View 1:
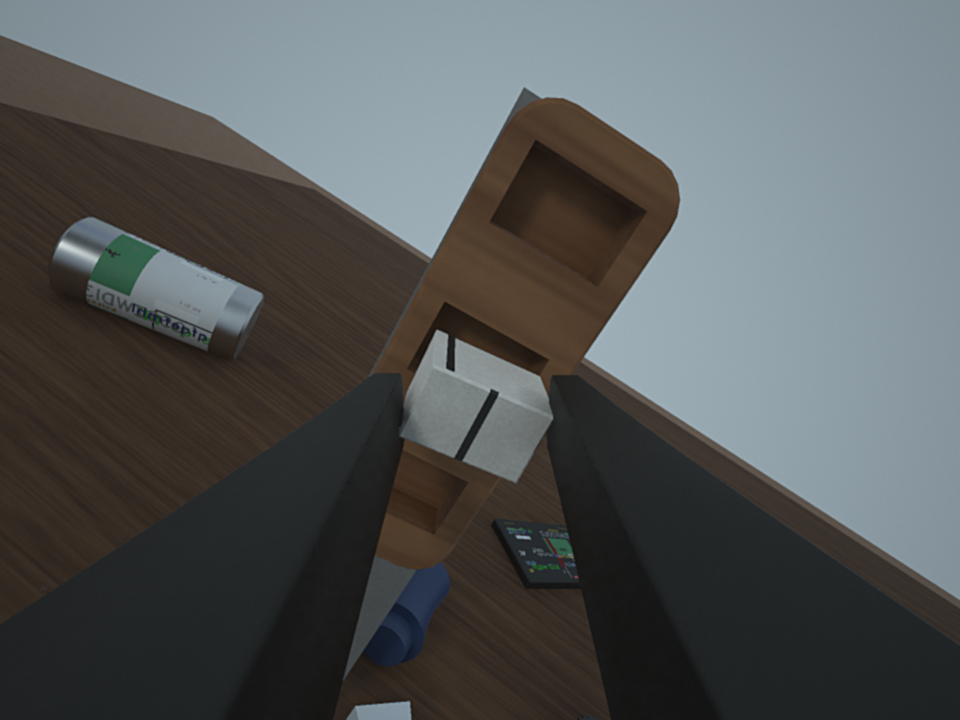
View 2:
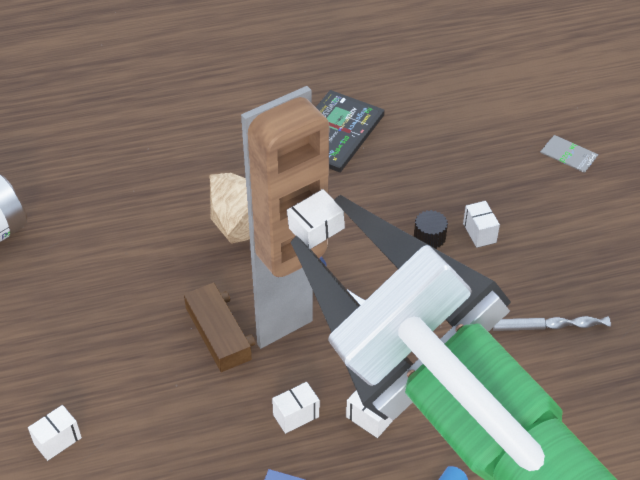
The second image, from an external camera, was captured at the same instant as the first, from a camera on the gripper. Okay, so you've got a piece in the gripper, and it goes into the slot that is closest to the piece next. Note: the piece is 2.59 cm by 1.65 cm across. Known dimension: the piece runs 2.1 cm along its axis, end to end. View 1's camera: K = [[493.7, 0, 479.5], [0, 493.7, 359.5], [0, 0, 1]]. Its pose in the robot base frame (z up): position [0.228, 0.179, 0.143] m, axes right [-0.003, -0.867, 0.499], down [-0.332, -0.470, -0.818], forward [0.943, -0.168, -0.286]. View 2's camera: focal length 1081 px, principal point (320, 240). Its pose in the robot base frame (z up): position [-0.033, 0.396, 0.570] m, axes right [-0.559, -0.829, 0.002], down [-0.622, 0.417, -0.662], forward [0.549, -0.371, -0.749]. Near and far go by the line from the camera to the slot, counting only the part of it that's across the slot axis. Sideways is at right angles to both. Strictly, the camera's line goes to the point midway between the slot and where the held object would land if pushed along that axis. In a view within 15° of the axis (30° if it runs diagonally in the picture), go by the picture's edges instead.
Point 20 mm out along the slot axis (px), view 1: (477, 398)
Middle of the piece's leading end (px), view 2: (305, 208)
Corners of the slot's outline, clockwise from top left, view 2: (279, 198), (319, 179), (319, 201), (280, 220)
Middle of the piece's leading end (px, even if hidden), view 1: (473, 382)
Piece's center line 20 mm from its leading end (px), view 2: (325, 228)
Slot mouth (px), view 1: (477, 364)
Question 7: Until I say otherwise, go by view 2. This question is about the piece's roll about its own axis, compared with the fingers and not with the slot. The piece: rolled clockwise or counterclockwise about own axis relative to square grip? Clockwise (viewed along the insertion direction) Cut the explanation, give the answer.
Clockwise
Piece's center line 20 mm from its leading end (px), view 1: (476, 424)
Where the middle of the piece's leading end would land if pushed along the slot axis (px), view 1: (473, 375)
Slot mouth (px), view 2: (299, 200)
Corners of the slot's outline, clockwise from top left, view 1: (444, 301), (549, 359), (508, 422), (406, 368)
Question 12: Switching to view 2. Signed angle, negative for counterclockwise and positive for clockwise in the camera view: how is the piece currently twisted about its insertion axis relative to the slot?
-4°
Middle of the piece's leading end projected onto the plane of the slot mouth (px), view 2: (300, 203)
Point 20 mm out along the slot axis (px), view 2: (318, 220)
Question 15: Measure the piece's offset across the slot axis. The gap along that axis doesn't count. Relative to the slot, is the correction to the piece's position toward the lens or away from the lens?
Toward the lens
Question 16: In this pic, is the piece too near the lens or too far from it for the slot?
Too far
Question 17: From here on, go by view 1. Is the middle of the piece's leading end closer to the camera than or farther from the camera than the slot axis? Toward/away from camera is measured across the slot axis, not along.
Farther
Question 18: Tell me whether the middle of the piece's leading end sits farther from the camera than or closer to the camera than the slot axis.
Farther
